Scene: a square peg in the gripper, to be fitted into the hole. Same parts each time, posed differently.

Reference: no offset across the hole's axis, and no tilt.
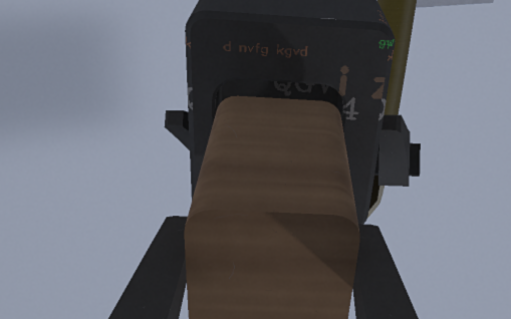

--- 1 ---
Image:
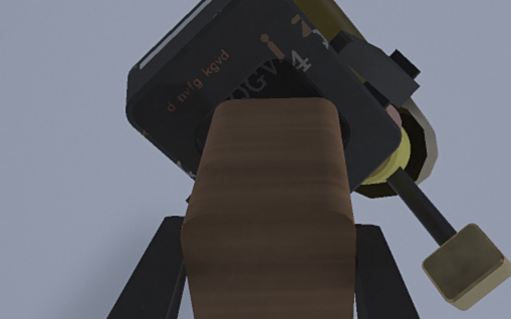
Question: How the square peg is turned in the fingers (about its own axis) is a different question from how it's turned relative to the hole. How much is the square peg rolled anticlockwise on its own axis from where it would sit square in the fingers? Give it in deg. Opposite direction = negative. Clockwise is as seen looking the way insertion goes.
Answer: 5
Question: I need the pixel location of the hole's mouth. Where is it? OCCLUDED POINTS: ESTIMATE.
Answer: (275, 136)
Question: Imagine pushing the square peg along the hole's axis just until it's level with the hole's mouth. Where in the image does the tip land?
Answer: (270, 144)
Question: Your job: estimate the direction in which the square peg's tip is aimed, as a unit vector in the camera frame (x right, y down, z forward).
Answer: [-0.03, -0.51, 0.86]

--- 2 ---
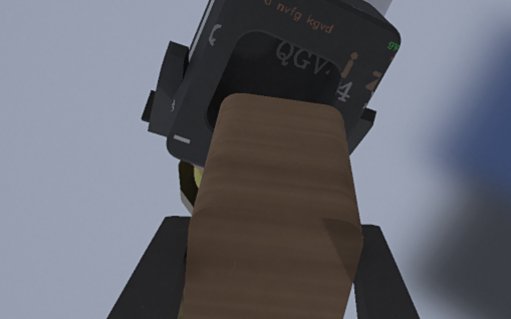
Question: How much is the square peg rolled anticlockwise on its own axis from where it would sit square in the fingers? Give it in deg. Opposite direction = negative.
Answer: -5
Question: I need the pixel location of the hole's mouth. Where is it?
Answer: (274, 98)
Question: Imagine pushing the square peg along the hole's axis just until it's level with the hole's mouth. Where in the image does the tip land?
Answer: (267, 112)
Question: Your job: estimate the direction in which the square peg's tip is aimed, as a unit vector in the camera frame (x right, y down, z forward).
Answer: [-0.03, -0.51, 0.86]

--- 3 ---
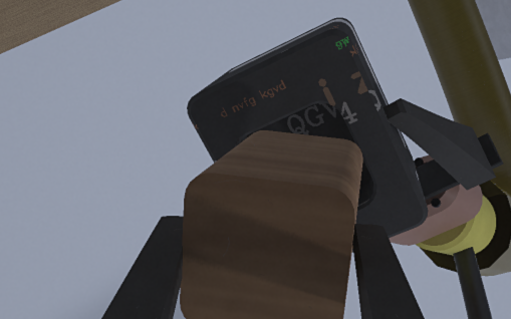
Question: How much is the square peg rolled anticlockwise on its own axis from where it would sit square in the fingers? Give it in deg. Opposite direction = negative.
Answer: -2
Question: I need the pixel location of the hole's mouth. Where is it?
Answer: (305, 171)
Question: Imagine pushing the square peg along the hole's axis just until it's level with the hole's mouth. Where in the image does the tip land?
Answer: (305, 172)
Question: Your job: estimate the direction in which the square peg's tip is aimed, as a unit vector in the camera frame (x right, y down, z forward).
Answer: [0.11, -0.21, 0.97]

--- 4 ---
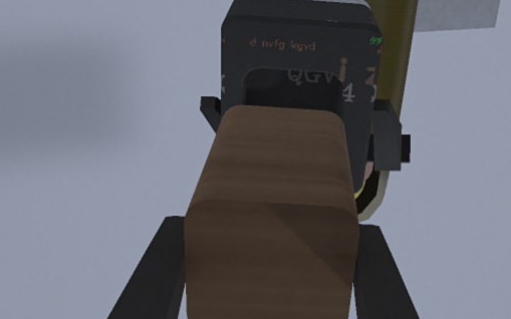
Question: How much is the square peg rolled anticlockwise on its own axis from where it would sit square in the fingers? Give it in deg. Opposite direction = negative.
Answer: 0
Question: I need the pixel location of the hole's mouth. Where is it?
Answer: (291, 118)
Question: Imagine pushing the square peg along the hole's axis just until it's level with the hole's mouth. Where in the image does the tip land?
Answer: (285, 98)
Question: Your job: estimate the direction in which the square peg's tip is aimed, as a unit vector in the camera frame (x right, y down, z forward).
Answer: [-0.01, -0.43, 0.90]

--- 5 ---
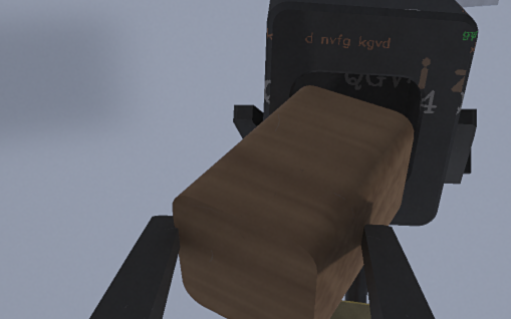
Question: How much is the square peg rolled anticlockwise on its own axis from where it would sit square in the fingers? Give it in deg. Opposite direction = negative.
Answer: 2
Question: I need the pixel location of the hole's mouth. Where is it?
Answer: (353, 134)
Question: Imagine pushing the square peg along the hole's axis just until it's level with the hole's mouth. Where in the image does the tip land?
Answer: (345, 134)
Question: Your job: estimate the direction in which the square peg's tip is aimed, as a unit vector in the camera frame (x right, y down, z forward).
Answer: [0.47, -0.52, 0.71]

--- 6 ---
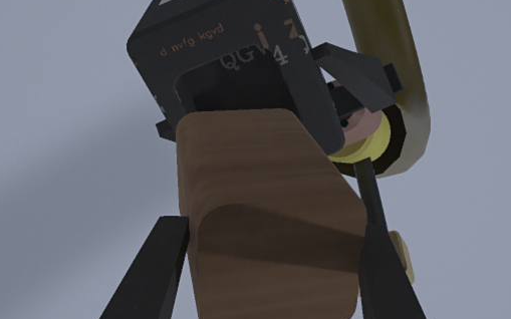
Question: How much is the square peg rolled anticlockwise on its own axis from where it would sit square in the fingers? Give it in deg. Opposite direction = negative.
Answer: 1
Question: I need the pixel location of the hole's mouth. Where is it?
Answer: (239, 106)
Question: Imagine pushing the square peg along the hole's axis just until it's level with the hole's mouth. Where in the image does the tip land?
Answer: (240, 103)
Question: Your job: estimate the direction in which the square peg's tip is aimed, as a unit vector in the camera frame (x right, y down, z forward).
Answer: [-0.30, -0.41, 0.86]

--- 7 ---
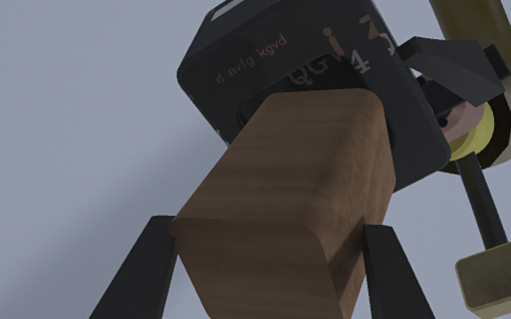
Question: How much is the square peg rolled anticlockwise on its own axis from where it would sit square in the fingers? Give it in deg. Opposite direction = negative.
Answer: 18
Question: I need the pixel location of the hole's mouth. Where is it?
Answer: (317, 129)
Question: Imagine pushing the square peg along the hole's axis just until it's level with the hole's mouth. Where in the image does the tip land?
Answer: (328, 129)
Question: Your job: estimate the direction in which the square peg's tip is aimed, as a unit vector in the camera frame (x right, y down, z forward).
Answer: [0.31, -0.57, 0.76]
